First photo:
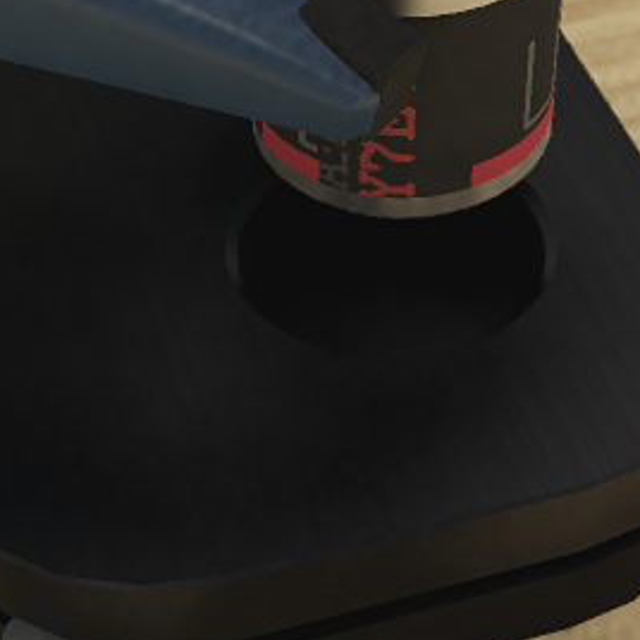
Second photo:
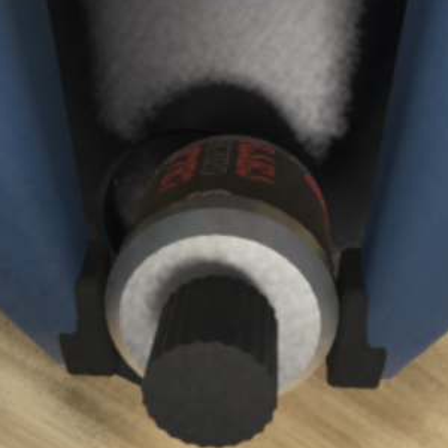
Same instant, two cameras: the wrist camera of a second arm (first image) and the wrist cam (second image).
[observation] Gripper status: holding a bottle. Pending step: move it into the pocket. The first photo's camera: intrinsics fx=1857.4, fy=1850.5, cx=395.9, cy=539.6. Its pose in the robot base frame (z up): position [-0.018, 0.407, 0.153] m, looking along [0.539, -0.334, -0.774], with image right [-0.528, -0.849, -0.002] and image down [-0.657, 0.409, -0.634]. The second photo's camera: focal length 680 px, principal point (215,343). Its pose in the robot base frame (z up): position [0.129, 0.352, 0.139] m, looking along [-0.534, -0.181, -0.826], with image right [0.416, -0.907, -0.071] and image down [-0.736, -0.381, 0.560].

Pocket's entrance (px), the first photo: (391,240)
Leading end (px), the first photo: (401,135)
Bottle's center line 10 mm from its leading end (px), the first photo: (402,38)
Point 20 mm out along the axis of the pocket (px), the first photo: (390,47)
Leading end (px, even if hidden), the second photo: (233,221)
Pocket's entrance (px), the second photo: (191,225)
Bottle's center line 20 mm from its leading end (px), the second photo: (223,295)
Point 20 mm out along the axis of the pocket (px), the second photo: (175,291)
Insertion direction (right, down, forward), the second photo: [0.07, -0.56, 0.83]
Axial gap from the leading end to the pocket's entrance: 0.57 cm
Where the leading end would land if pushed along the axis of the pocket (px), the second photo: (235,205)
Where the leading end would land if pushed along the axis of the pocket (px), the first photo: (401,186)

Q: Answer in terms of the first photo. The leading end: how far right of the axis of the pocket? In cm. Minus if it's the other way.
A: 0.09

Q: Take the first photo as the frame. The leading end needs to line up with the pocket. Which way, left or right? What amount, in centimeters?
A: Left, 0.09 cm

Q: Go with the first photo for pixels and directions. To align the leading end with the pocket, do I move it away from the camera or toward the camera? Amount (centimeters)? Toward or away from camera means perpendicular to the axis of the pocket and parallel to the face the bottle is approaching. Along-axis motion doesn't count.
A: Toward, 0.72 cm
